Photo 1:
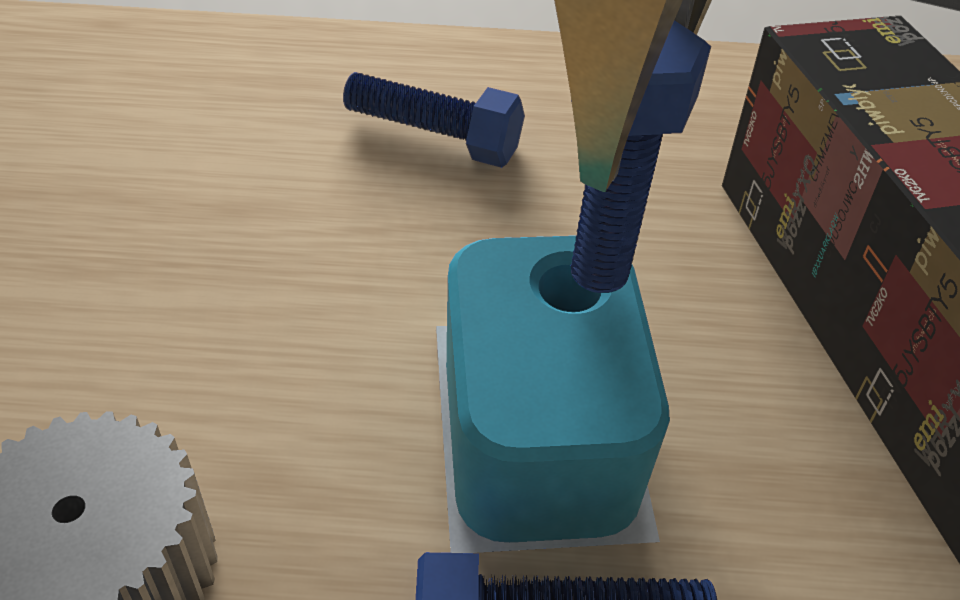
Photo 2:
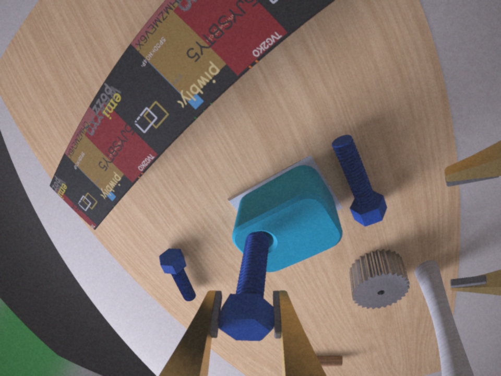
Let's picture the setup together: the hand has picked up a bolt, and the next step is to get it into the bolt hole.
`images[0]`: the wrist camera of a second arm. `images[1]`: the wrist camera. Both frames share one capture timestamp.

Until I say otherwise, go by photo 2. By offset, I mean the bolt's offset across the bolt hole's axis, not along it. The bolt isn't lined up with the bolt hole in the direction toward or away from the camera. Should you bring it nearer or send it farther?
Farther
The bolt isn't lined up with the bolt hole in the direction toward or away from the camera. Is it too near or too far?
Too near
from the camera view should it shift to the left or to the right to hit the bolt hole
to the right
